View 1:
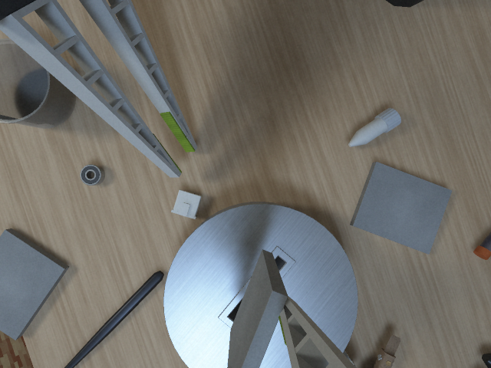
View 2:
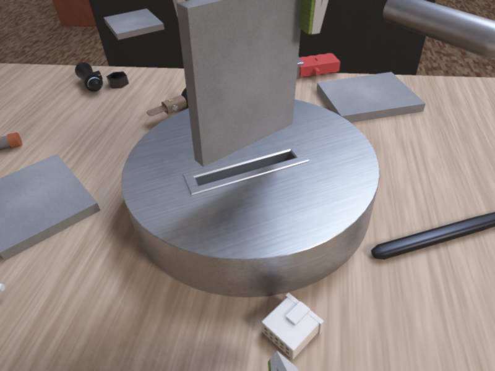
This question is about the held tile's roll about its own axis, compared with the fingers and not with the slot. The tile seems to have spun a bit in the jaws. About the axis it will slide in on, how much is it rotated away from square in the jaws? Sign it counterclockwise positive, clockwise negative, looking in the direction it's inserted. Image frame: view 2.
19°
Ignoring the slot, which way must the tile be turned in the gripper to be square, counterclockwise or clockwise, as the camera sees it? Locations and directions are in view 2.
It must be turned clockwise in the gripper.
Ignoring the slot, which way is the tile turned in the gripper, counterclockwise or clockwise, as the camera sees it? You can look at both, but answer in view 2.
It's turned counterclockwise in the gripper.
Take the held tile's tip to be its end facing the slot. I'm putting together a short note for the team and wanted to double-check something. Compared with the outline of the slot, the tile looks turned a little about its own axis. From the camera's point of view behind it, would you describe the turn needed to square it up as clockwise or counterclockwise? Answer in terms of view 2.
Clockwise
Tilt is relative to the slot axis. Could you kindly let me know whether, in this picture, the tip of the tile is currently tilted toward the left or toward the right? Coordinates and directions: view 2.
The tip is tilted toward the left.
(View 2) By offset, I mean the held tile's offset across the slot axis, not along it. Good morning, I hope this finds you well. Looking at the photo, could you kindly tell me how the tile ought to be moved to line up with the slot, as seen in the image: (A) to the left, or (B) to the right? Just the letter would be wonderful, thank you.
A
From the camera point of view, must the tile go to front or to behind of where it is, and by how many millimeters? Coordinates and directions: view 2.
To behind, 9 mm
